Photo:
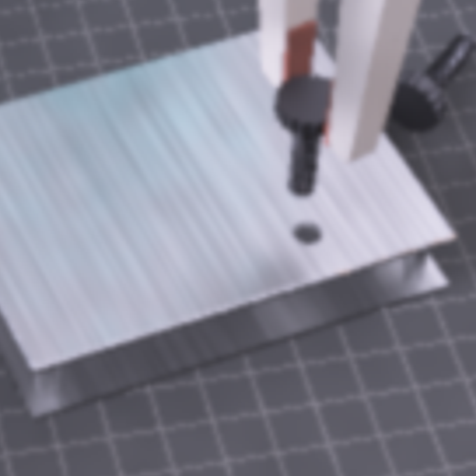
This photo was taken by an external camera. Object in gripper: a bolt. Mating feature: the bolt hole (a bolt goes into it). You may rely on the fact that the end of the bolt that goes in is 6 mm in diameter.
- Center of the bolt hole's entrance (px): [307, 233]
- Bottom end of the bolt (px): [301, 188]
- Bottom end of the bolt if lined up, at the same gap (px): [312, 192]
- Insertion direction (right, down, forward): [0.00, 0.68, 0.74]

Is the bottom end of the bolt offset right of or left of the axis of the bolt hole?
Left

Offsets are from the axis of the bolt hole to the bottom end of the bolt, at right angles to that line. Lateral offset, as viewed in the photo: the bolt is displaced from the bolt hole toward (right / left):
Left

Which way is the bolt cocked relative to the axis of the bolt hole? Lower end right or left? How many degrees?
0°
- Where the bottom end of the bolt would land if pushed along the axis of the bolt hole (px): [297, 228]
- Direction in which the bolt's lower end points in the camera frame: [0.00, 0.68, 0.74]
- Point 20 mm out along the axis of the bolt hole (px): [315, 166]
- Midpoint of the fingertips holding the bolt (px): [317, 116]
